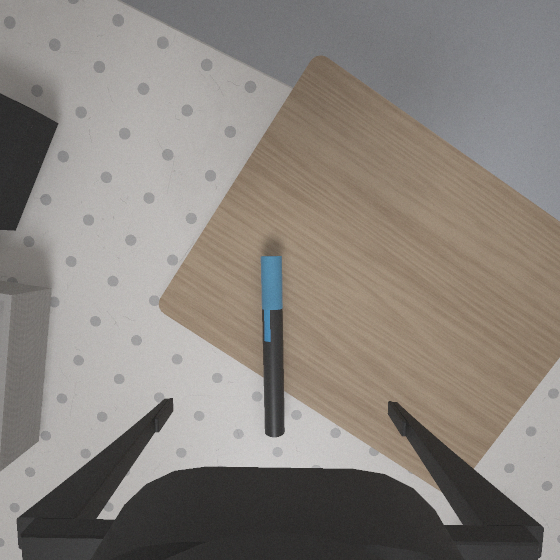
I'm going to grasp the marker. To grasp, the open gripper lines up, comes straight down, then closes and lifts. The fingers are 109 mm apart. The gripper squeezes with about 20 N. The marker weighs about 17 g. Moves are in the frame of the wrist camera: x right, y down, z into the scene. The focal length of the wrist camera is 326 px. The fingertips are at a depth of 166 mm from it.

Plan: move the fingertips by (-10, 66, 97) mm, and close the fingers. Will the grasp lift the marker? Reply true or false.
false

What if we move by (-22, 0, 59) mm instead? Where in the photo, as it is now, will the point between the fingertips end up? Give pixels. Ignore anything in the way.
(248, 372)

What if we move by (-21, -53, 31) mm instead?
(246, 298)
